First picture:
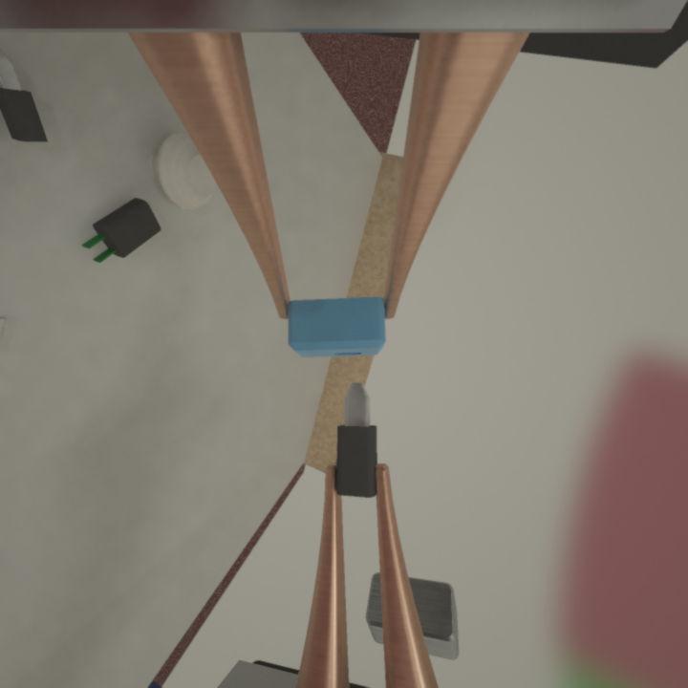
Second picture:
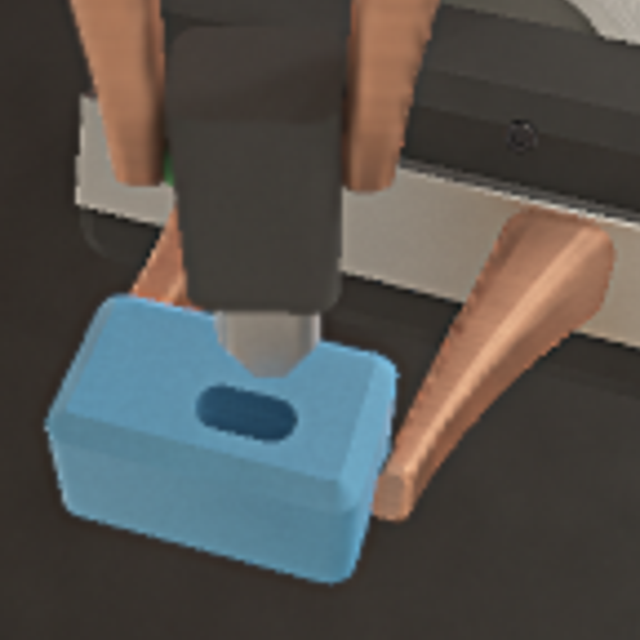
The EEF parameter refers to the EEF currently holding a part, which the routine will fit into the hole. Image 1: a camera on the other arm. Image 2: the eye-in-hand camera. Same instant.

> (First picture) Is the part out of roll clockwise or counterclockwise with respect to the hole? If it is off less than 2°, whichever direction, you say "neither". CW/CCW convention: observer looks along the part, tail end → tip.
Counterclockwise

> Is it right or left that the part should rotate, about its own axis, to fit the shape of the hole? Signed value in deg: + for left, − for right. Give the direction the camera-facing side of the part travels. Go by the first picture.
-13

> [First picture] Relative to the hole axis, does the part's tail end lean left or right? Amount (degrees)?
2° left

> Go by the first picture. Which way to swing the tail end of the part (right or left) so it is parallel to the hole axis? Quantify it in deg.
2° right

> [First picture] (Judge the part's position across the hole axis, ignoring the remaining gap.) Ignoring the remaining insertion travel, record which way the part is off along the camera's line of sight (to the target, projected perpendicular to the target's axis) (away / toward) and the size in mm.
Away, 1.5 mm

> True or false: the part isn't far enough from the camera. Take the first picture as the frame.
False

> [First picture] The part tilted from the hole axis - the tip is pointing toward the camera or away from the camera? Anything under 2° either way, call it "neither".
neither

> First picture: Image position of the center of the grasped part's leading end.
x=356, y=382

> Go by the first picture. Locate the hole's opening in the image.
x=347, y=353

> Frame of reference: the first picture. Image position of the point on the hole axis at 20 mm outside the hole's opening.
x=349, y=406

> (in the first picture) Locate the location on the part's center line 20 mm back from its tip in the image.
x=357, y=436

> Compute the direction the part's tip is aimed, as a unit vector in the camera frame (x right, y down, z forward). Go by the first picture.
[0.00, -0.98, 0.19]

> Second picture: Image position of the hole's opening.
x=245, y=413

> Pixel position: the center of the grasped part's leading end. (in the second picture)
x=269, y=370

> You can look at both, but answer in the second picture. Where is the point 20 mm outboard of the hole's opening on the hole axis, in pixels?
x=242, y=296

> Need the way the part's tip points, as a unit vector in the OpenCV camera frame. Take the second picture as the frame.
[0.04, 0.61, 0.79]

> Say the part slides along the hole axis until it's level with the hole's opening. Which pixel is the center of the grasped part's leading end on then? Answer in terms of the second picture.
x=270, y=432

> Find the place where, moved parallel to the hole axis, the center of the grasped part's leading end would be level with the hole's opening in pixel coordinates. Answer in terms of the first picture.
x=356, y=354
